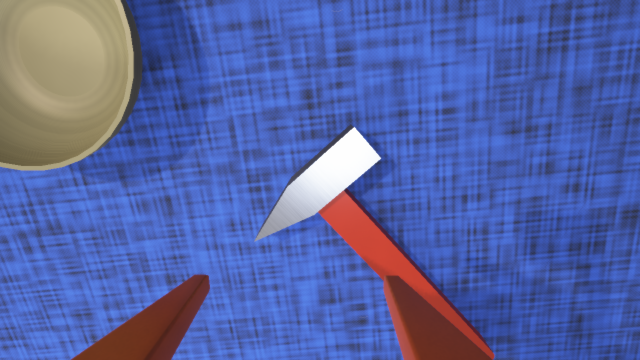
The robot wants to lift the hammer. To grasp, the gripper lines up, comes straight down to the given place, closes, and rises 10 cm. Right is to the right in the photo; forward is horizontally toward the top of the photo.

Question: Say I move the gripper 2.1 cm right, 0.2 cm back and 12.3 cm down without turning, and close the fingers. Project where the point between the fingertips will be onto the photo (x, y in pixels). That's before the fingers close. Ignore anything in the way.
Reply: [337, 191]

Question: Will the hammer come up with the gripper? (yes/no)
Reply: no
